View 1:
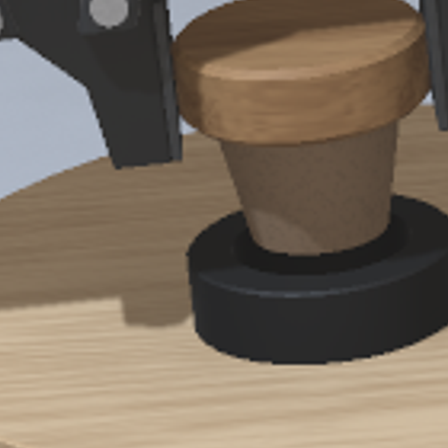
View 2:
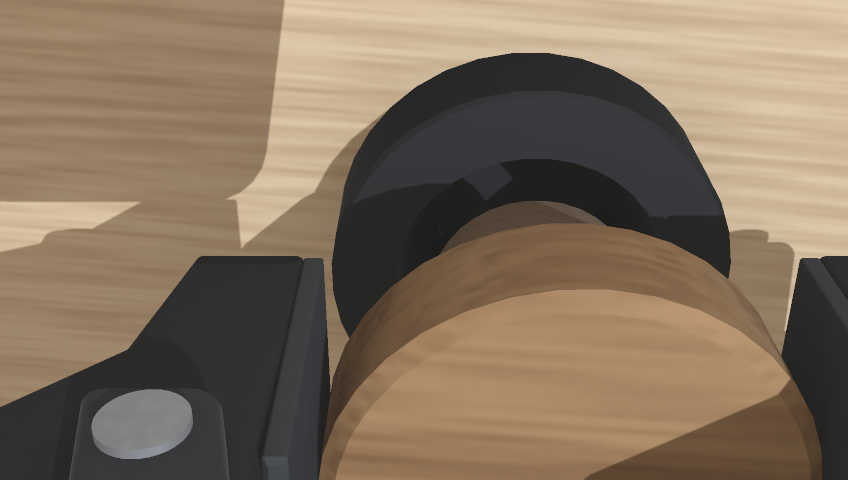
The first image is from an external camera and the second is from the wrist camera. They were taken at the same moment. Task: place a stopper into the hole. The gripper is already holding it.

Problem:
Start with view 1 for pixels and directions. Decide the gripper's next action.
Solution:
It's lined up and straight, so push it straight in.
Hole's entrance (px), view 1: [321, 240]
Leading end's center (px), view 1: [320, 227]
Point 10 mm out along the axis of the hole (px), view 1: [313, 166]
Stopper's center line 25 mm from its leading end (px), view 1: [298, 41]
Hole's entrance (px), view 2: [530, 280]
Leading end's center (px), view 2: [531, 292]
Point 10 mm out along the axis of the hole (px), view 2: [540, 346]
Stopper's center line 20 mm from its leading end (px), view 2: [557, 444]
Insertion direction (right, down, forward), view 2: [0.01, -0.48, 0.88]
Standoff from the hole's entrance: 1.7 mm
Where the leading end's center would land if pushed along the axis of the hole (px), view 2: [530, 281]
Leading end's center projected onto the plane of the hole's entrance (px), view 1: [321, 239]
